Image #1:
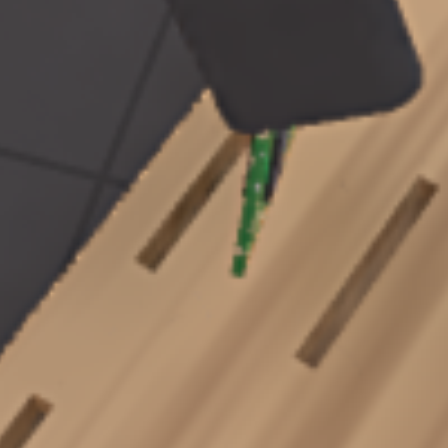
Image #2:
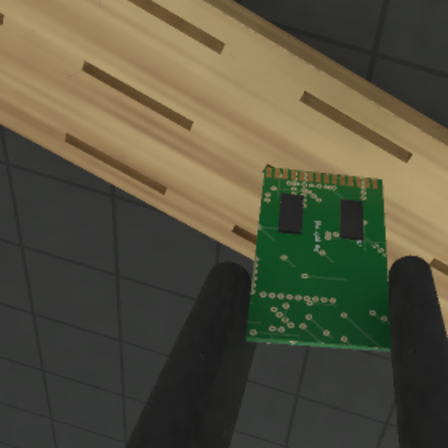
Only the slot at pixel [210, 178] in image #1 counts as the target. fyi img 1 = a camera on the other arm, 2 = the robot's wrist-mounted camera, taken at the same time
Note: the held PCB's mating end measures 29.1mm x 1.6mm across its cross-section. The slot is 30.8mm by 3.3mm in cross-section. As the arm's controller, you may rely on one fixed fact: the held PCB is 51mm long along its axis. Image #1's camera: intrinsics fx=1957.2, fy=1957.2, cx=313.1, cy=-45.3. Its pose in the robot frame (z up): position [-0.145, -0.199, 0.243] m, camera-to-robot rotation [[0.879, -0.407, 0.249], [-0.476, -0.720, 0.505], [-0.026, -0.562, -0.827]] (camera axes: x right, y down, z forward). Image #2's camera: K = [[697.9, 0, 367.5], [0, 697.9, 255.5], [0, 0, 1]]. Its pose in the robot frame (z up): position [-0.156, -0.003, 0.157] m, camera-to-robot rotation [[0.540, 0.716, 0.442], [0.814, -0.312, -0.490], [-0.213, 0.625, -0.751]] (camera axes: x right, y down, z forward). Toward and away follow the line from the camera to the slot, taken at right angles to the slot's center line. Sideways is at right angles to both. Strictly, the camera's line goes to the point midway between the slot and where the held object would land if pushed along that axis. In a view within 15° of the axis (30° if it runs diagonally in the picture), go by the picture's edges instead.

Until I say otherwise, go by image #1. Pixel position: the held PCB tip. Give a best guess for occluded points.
(267, 192)

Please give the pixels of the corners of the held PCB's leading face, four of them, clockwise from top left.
(291, 113), (302, 116), (242, 279), (230, 276)

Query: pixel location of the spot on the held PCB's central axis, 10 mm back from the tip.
(277, 141)

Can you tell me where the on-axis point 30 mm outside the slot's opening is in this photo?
(193, 63)

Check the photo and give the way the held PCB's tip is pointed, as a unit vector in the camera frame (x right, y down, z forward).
[-0.14, 0.73, 0.67]

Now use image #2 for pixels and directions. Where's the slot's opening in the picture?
(356, 127)

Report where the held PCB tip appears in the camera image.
(324, 174)

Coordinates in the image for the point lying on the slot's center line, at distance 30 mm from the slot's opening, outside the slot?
(325, 195)

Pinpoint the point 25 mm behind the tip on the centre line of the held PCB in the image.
(322, 249)

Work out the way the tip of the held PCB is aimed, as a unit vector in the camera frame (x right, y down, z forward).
[-0.02, -0.74, 0.67]

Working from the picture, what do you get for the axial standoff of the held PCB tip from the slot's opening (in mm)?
9.2

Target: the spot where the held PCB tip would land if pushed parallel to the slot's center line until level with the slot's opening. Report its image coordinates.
(333, 155)

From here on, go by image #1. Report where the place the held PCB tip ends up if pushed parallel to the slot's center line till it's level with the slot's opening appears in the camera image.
(271, 224)

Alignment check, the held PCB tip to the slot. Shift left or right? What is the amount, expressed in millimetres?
7.3 mm left

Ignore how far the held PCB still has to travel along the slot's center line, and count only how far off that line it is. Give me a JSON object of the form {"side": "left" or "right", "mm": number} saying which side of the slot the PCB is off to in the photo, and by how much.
{"side": "right", "mm": 7.3}

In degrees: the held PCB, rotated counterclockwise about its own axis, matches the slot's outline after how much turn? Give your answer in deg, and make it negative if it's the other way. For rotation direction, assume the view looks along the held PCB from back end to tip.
-18

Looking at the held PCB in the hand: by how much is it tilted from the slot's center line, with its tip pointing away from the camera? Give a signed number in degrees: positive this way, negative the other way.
-12

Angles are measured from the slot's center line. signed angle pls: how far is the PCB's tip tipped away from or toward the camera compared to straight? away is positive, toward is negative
-12°

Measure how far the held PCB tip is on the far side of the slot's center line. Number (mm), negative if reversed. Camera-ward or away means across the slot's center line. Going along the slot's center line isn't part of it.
-8.1

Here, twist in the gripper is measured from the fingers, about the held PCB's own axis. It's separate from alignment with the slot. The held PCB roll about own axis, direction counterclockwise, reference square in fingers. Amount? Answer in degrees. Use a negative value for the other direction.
-11
